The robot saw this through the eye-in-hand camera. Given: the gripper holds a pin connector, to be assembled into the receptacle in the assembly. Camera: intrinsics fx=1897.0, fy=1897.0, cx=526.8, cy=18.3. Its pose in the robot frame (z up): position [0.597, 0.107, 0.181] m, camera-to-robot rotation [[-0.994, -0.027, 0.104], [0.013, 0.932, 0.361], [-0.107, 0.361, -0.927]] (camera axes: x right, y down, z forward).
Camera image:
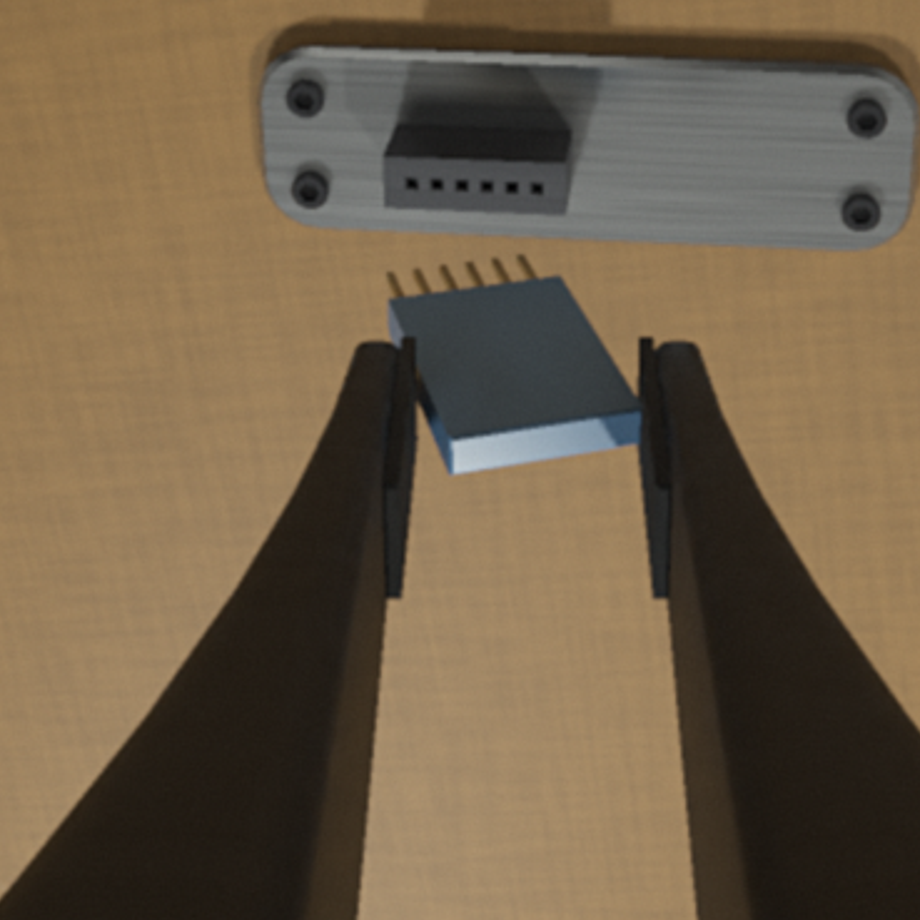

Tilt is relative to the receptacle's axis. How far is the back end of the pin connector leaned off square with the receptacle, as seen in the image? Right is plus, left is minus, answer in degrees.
21°

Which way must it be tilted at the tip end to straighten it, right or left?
right

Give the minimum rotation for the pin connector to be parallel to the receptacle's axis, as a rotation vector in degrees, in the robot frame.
[0, 22, 0]

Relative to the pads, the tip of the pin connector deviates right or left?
Left

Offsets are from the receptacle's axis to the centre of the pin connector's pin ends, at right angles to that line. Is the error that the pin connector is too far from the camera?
Yes

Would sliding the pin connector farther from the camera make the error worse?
Yes

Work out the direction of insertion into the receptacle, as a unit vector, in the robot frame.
[0.00, 0.00, -1.00]

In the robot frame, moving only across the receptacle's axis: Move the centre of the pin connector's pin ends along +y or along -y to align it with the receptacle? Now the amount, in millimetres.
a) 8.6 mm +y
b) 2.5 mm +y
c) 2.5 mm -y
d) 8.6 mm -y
c

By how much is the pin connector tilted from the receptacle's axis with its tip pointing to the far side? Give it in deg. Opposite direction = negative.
7

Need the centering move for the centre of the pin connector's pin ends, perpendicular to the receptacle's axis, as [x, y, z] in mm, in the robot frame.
[-0.2, -2.5, 0.0]

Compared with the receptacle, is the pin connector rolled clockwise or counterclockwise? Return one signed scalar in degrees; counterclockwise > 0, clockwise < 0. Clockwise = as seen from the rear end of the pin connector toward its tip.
-1

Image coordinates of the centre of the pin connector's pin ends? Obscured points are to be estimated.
(455, 266)

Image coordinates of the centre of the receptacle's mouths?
(474, 186)

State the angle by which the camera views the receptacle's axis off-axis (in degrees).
27 deg

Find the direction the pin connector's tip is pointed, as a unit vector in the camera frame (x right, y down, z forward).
[-0.27, -0.34, 0.90]

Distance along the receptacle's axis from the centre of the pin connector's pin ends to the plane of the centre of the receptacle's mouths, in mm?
12.2 mm

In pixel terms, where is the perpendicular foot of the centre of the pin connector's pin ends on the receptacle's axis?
(456, 243)

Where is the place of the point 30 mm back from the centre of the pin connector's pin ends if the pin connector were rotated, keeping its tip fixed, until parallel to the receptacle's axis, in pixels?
(402, 446)

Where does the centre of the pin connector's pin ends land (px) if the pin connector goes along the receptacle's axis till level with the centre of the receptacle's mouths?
(472, 208)

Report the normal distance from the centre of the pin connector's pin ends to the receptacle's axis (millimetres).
2.5 mm
